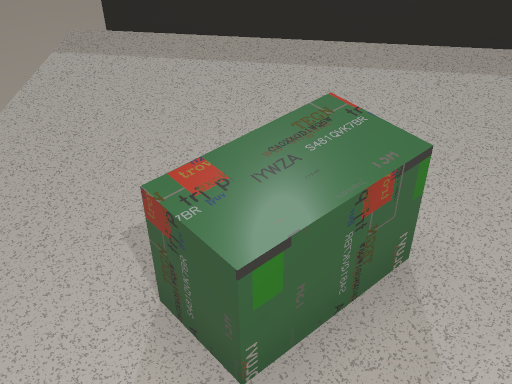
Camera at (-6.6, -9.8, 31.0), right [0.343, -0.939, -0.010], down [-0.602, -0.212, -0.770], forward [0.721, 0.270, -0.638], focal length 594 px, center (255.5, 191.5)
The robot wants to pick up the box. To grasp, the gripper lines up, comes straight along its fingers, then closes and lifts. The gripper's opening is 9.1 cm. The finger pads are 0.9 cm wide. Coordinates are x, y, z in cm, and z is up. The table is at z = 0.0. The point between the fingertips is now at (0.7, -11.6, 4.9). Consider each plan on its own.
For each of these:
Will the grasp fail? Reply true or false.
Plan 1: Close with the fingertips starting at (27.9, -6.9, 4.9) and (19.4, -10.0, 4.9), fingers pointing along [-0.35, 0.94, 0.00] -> true
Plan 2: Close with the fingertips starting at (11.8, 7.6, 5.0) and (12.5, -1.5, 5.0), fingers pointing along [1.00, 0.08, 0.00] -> true
